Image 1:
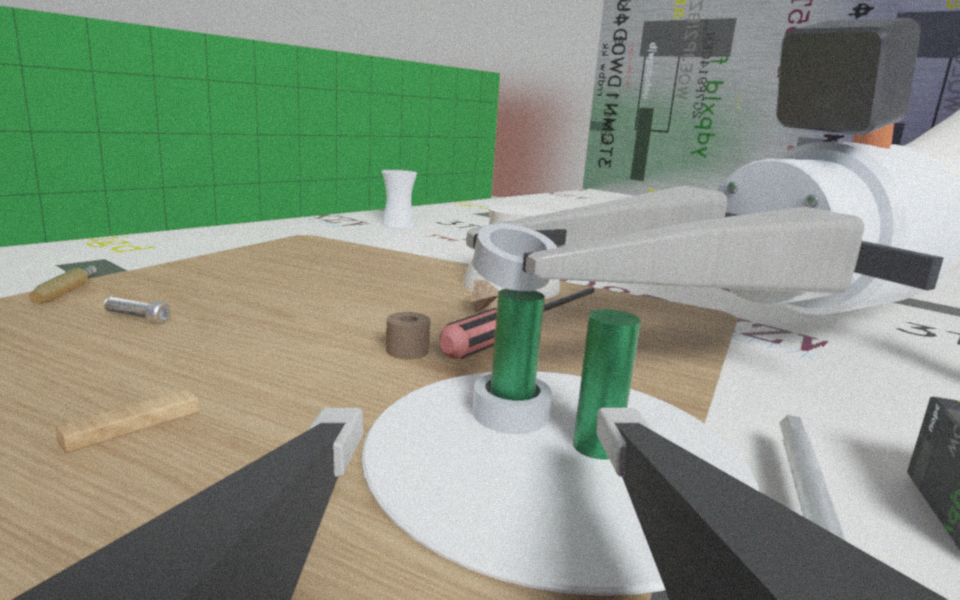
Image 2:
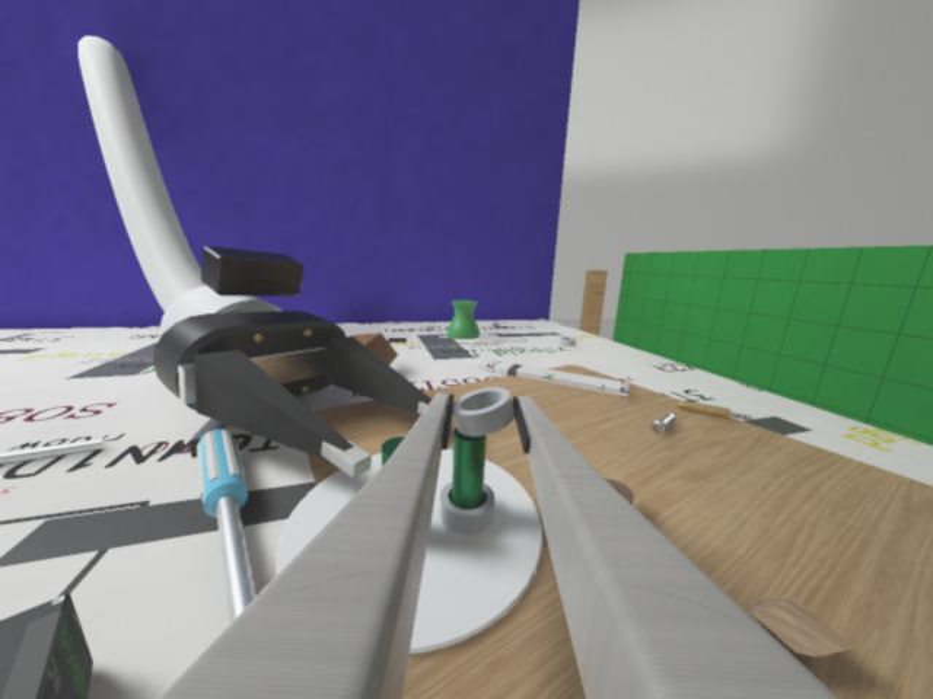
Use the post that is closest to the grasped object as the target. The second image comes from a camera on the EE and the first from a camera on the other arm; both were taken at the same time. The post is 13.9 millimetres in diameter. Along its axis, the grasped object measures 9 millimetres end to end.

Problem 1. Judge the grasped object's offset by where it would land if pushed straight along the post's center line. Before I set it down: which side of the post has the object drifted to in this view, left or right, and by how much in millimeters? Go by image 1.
Left, 3.7 millimeters
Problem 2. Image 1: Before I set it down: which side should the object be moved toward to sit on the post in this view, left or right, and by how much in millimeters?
Right, 3.7 millimeters
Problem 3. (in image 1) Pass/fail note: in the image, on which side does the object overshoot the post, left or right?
Left
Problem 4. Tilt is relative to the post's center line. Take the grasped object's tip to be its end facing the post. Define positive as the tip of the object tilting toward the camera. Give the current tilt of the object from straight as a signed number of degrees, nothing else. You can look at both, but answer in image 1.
-14
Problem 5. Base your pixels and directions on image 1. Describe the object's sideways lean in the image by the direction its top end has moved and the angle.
Right, 10°
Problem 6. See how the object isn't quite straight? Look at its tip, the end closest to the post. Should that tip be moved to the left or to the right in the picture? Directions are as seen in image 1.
Right
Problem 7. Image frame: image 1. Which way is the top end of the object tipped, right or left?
It's tipped right.
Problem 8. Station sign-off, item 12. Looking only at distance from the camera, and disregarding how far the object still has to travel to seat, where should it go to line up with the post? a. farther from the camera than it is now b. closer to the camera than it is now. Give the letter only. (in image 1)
b
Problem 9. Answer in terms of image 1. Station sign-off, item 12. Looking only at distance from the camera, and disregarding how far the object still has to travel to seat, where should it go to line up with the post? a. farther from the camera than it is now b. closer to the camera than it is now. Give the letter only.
b
